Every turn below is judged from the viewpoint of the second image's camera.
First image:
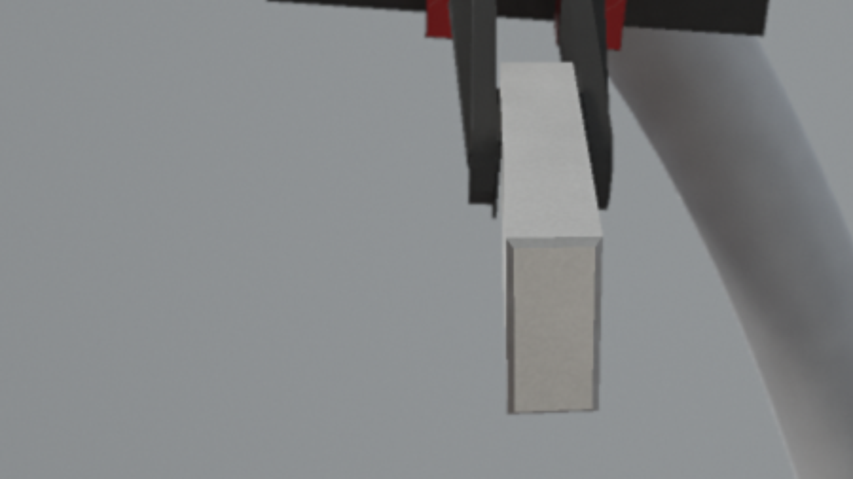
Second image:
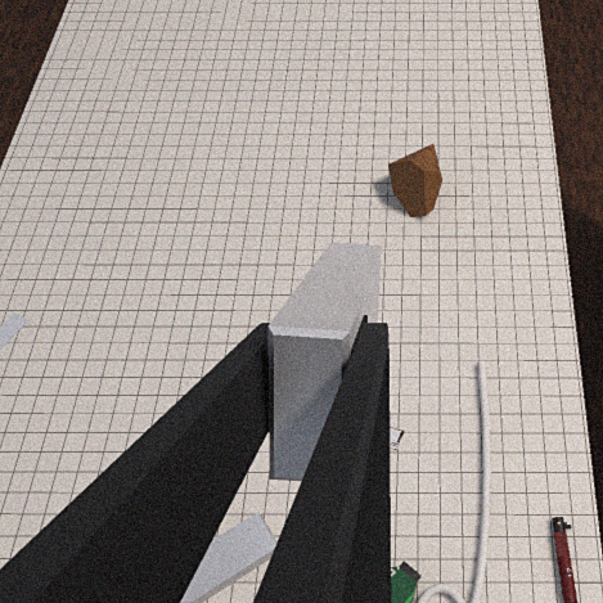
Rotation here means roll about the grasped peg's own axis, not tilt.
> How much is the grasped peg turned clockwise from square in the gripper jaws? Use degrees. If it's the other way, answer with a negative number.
+4.1
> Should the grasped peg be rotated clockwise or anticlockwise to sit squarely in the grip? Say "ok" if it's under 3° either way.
Anticlockwise
